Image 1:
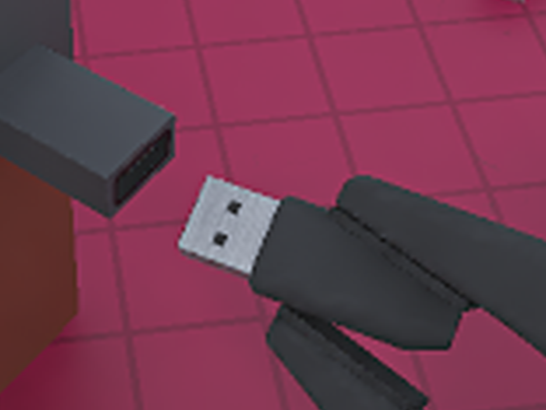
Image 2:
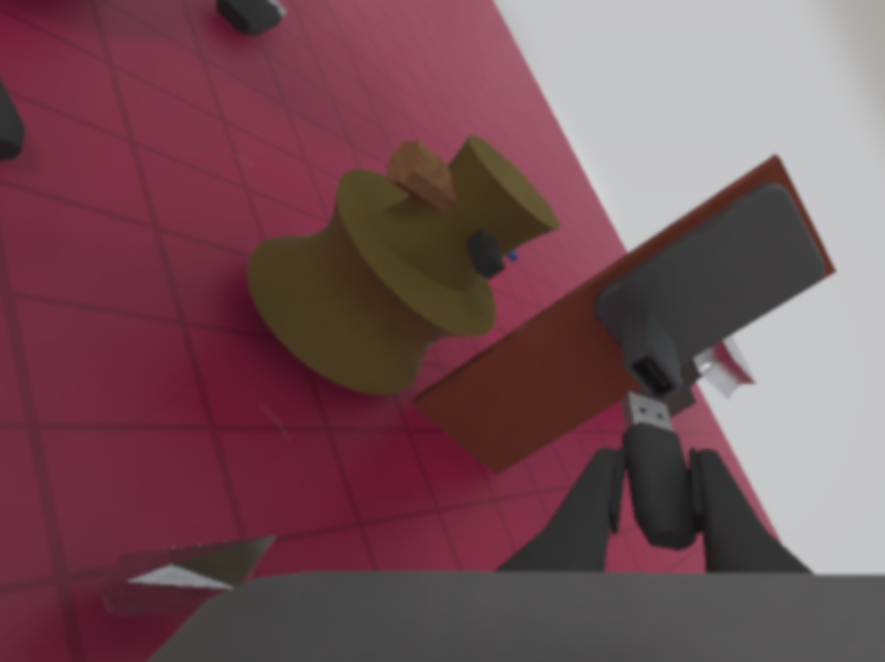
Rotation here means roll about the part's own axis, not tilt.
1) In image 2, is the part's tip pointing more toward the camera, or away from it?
away
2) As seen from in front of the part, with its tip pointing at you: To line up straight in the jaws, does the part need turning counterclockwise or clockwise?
clockwise
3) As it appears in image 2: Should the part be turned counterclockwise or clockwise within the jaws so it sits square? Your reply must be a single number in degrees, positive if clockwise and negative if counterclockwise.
-33
